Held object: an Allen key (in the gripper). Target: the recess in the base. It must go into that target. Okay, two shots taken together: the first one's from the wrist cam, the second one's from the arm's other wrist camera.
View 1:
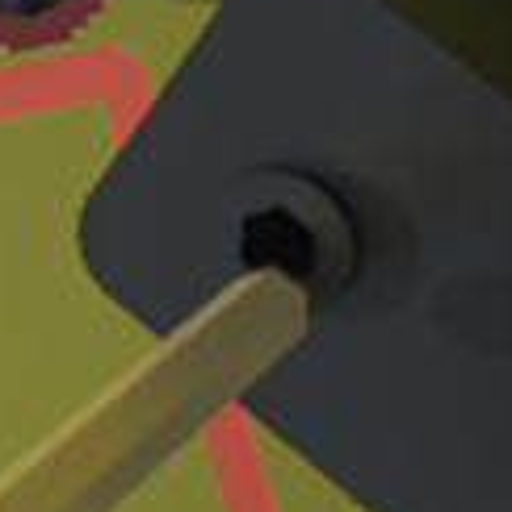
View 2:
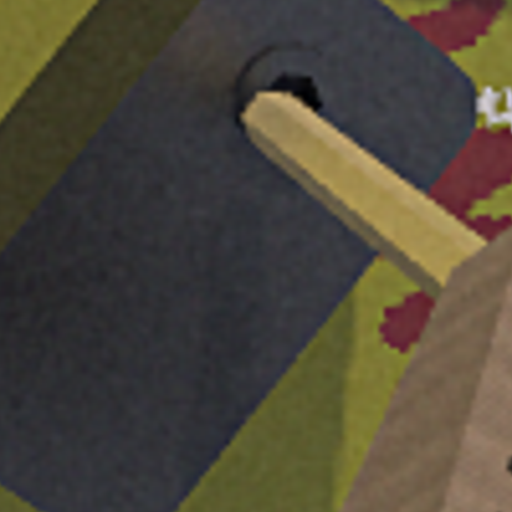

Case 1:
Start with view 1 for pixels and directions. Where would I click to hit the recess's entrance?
(277, 246)
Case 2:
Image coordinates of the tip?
(273, 305)
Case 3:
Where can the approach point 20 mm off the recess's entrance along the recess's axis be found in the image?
(142, 354)
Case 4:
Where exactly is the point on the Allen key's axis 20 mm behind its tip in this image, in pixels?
(136, 423)
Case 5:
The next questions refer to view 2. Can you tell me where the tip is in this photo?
(270, 117)
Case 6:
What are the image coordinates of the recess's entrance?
(291, 102)
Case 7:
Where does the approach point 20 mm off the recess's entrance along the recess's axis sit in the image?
(369, 159)
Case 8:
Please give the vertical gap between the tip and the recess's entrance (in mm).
2.9 mm
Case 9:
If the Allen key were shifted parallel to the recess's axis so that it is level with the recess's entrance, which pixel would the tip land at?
(260, 109)
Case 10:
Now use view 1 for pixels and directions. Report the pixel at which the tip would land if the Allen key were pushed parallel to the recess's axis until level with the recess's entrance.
(290, 290)
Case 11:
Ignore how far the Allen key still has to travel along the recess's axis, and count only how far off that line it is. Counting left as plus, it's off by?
-0.9 mm
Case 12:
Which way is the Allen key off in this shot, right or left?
It's off to the right.
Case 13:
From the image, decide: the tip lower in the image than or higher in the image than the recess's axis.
lower
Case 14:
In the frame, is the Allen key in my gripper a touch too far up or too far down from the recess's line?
down
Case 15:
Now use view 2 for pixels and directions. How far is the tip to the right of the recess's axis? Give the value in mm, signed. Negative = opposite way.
-2.7
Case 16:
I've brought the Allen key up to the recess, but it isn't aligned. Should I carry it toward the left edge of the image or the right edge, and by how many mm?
The right edge, 2.7 mm
